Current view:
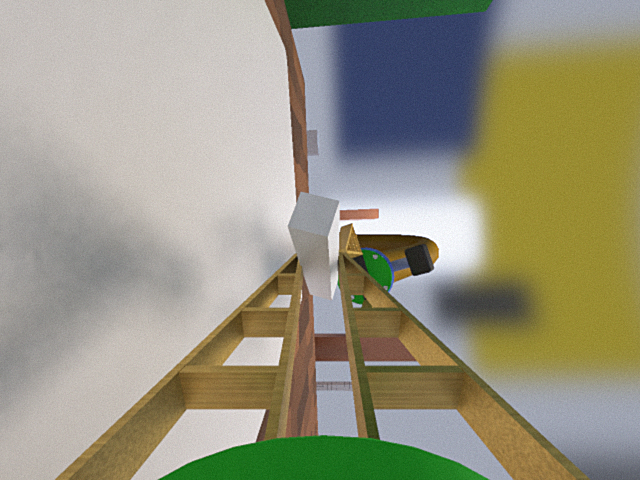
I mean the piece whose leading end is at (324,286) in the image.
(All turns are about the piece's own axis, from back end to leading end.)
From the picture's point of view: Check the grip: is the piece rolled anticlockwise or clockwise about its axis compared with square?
clockwise

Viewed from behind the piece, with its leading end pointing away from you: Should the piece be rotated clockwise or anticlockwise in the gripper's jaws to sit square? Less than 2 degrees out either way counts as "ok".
anticlockwise

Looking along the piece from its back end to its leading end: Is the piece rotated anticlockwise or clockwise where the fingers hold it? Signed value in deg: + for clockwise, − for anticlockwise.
+17.1

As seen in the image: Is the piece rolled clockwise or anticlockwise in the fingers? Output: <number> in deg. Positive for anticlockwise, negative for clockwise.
-17.1
